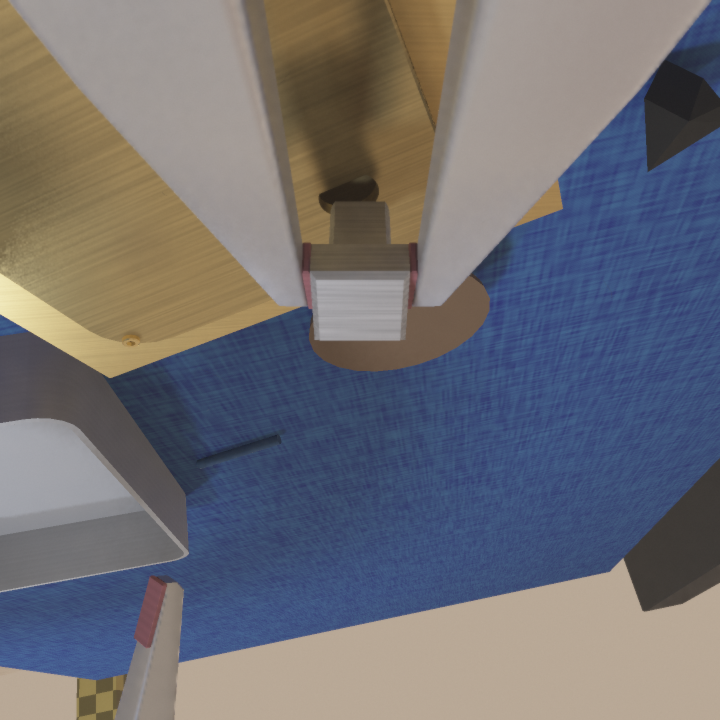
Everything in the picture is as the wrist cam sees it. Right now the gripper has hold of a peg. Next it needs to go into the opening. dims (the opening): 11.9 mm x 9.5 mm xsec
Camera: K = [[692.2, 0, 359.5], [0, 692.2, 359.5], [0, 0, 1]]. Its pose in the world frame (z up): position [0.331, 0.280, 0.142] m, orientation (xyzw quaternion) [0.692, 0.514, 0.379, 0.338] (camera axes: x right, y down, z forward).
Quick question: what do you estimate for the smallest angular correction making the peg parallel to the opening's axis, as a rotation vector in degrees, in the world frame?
[-8, 14, 0]

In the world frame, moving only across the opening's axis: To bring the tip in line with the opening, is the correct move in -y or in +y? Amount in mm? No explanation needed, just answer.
-y, 1.2 mm

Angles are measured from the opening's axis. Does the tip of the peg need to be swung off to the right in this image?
No.

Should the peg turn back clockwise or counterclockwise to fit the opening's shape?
counterclockwise

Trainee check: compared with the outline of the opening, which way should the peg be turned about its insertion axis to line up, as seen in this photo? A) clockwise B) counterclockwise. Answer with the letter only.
B

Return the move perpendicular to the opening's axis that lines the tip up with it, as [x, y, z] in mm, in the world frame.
[-1.1, -1.2, 0.0]

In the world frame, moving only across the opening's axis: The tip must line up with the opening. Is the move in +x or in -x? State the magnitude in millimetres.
-x, 1.1 mm

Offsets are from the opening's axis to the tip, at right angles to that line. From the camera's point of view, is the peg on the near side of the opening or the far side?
The far side.

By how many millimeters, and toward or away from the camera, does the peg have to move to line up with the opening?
1.1 mm toward the camera.

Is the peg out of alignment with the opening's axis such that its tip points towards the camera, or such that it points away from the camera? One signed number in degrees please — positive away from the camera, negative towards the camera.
14

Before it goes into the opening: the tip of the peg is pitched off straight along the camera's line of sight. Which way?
Away from the lens

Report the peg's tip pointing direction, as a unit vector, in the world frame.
[0.24, 0.13, -0.96]

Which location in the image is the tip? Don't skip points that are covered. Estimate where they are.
[359, 213]

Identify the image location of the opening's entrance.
[349, 195]

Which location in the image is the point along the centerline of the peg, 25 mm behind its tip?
[359, 303]

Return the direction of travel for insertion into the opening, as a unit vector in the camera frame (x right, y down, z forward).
[-0.18, -0.86, 0.48]

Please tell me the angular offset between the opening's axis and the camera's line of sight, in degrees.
48°

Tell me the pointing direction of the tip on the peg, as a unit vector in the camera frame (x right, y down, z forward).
[0.00, -0.74, 0.67]

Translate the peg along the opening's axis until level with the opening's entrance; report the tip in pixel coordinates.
[356, 197]

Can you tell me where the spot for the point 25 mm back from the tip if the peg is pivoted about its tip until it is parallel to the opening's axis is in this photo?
[385, 321]

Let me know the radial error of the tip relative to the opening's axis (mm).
1.7 mm
